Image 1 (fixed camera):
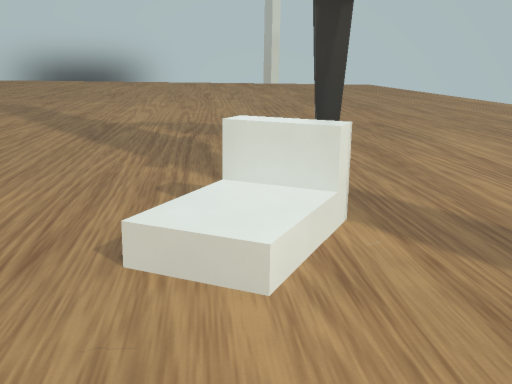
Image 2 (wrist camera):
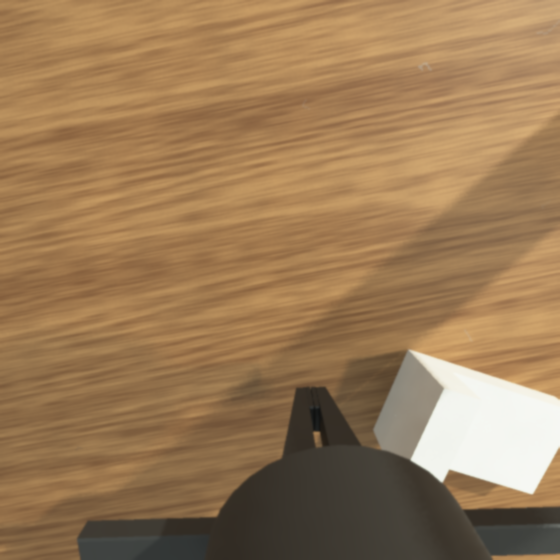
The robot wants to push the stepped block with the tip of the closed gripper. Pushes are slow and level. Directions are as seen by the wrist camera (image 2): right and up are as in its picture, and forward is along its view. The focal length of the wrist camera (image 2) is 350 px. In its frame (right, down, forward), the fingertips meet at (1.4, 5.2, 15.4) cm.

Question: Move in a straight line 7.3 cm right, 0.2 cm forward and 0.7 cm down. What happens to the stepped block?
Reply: It slides, and turns clockwise by about 20° (seen from above).
